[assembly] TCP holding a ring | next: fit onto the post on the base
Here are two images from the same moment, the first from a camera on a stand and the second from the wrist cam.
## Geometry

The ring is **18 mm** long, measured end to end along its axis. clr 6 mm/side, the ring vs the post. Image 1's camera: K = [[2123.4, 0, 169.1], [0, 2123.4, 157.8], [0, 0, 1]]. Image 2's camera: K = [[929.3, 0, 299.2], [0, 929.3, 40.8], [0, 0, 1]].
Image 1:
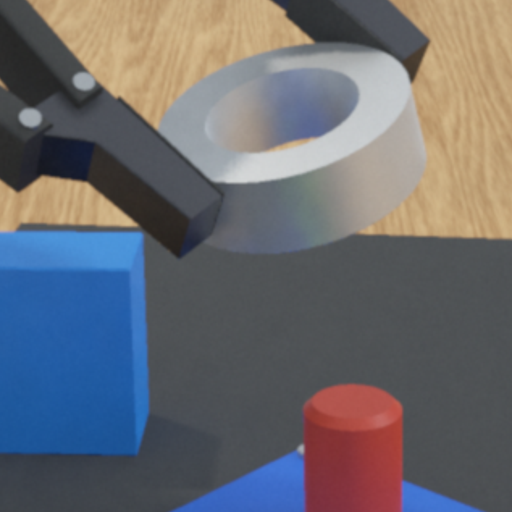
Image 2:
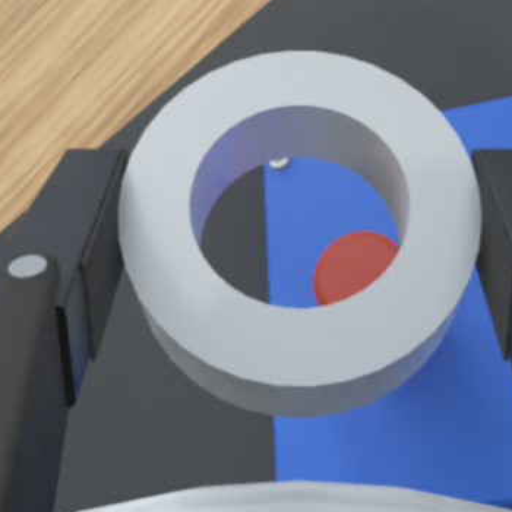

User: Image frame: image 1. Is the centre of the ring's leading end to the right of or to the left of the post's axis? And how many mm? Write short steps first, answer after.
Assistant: Bottom at [301, 179], post at [352, 401]
Gap along the axis ≈ 49.3 mm
Pushed straight on, it lands at [303, 388]
Its miss has a component of 49.0 px to the left
Scale that way ≈ 4.5 px/mm
Offset = 49.0 / 4.5 = 10.9 mm
Answer: left, 10.9 mm

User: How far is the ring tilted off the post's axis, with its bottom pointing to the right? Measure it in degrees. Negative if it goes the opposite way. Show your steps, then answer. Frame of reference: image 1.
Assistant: Bottom at [301, 179]
10 mm back along its center line: [290, 141]
If it were straight, that would be at [300, 135]
The difference has a component of 9.8 px to the left
At about 4.65 px/mm, that's 9.8 / 4.65 = 2.1 mm
Its tail end leans asin(2.1 / 10) = 12° that way, so its bottom points to the right
Answer: 12

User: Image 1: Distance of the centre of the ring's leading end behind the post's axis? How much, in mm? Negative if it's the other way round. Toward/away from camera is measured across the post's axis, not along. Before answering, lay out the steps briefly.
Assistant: Image 1: bottom at [301, 179], post at [352, 401]
Image 2: bottom at [299, 246], post at [357, 274]
Let g be the gap along the axis, d the offset away from image 1's camera, and s the offset to the right in image 1
s ≈ -10.9 mm
In image 1 it looks 47.7 mm out along the axis: 0.91 g + 0.42 d + 0.01 s = 47.7
In image 2 it looks -4.8 mm across the axis (right is positive): -0.98 d - 0.19 s = -4.8
Solving: g = 49.3 mm, d = 7.0 mm
Answer: 7.0

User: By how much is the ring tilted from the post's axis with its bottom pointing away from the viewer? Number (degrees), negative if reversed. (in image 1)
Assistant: 13
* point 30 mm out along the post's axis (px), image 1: [352, 274]
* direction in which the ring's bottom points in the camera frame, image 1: [0.25, 0.83, 0.49]
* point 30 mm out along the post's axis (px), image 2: [317, 222]
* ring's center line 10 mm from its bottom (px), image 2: [299, 222]
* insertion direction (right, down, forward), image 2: [0.31, 0.54, 0.79]
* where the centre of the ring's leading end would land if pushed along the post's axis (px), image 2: [372, 331]

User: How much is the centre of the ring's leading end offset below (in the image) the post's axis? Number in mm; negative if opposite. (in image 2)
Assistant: 12.7

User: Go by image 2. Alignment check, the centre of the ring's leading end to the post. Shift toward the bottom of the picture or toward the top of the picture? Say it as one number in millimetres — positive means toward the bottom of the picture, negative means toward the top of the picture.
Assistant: -12.7

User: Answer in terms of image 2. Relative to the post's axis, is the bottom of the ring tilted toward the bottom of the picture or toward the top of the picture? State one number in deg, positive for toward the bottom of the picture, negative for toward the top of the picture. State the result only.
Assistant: 1
